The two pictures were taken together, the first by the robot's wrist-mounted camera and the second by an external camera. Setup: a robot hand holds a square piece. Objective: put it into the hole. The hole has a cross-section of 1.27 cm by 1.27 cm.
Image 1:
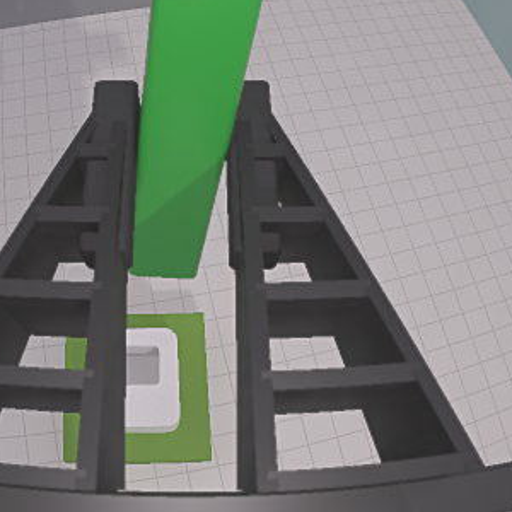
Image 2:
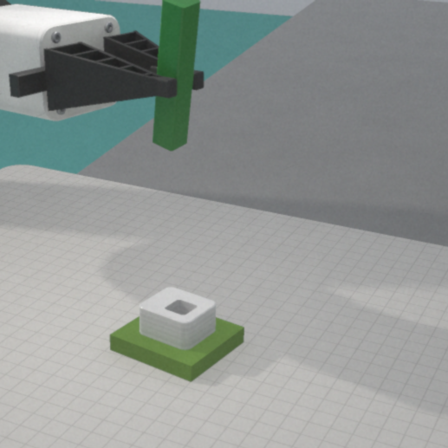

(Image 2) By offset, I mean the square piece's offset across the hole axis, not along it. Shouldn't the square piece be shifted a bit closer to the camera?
No
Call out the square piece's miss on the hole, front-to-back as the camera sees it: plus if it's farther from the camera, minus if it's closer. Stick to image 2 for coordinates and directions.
-7.0 mm
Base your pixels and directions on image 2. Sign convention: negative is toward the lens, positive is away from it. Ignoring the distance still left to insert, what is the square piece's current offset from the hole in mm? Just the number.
-7.0
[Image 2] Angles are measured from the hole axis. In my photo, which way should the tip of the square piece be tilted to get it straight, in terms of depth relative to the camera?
Toward the camera
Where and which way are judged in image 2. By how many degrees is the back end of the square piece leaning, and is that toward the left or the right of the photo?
4°, toward the right.
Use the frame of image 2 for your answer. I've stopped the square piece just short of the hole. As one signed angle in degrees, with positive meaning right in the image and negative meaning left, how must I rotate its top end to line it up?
-4°
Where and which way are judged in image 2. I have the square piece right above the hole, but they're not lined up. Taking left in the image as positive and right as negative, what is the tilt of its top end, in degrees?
-4°
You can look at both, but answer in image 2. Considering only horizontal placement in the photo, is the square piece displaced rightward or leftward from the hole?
It's displaced leftward.
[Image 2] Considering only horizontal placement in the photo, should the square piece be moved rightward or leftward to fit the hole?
It should be moved rightward.
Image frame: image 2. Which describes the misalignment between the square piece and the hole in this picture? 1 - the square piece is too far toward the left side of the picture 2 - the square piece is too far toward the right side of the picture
1
